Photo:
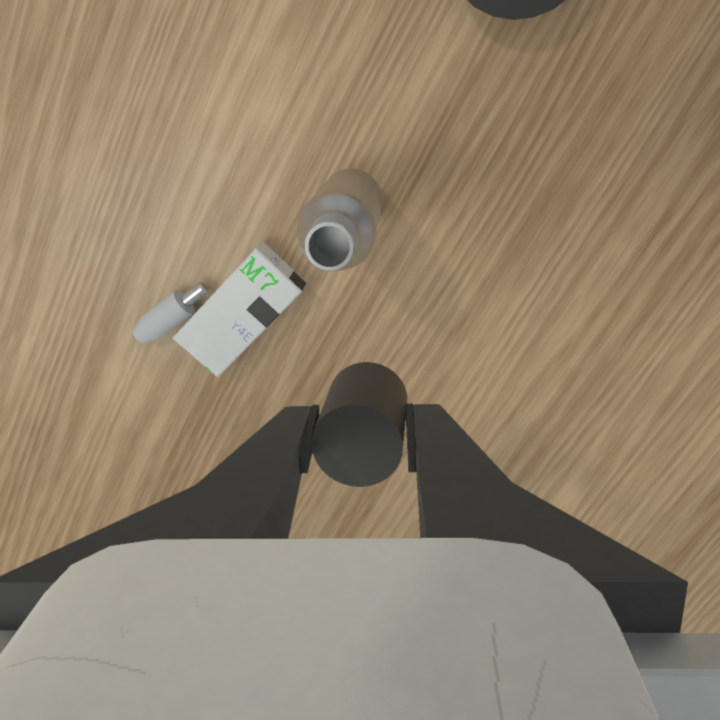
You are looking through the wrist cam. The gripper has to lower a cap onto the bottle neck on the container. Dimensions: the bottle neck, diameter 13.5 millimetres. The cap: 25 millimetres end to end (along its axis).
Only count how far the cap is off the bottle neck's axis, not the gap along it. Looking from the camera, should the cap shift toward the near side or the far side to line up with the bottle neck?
Near side
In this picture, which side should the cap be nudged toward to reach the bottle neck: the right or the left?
It should be nudged toward the left.
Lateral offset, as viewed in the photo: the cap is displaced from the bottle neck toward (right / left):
Right
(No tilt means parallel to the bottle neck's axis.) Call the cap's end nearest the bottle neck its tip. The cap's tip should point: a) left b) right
a
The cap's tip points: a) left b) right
b
